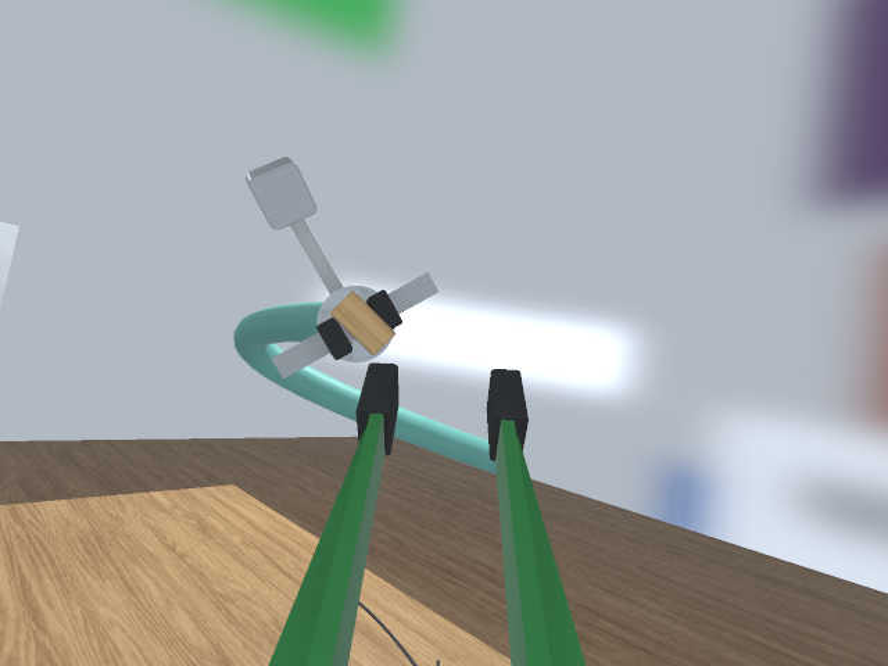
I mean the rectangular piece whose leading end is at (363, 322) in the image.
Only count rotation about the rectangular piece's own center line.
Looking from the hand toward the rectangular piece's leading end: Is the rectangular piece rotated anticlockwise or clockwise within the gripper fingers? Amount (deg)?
16 degrees clockwise
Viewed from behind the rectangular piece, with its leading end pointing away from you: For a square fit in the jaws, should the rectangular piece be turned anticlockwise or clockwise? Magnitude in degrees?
16 degrees anticlockwise
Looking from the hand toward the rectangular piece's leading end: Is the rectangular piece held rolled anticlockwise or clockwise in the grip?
Clockwise
